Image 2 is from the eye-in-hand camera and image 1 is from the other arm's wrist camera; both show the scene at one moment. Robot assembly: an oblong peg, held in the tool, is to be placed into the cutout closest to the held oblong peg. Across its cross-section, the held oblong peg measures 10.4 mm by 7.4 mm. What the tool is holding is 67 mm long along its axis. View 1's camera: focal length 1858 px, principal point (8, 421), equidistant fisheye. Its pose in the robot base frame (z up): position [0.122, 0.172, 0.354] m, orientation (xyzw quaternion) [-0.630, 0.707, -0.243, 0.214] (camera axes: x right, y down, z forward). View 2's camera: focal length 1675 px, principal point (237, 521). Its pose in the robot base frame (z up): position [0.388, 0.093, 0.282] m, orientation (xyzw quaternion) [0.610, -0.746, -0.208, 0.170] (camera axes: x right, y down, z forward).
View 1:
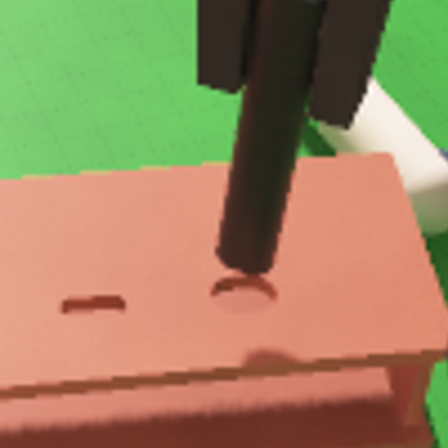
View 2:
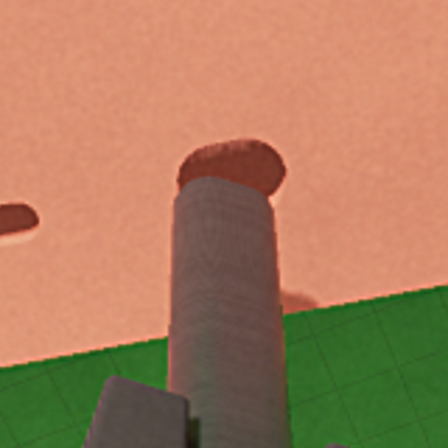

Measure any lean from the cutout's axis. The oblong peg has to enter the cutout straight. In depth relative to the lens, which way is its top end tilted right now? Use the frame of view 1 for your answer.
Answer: Toward the lens

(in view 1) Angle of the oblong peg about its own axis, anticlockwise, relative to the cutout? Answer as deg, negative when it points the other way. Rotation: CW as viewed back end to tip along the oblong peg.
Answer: -31

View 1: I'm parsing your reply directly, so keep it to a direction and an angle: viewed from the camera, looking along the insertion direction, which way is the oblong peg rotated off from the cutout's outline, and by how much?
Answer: clockwise 31°

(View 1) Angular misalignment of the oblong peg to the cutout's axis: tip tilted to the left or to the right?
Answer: left

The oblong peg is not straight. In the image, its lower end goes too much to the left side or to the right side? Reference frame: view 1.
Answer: left

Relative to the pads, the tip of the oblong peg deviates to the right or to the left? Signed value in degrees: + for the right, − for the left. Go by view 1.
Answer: -3
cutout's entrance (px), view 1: (244, 294)
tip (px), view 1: (245, 255)
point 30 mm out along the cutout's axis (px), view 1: (262, 171)
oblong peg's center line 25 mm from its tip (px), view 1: (263, 163)
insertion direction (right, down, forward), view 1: [0.00, 0.61, 0.79]
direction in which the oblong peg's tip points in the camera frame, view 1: [-0.01, 0.52, 0.86]
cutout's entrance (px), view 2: (232, 180)
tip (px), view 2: (223, 215)
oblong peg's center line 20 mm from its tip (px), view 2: (226, 319)
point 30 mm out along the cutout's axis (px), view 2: (231, 296)
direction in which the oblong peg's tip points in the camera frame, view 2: [-0.02, -0.61, 0.79]
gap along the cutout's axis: 9.8 mm
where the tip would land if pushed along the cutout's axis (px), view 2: (224, 181)
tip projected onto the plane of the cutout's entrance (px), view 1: (239, 294)
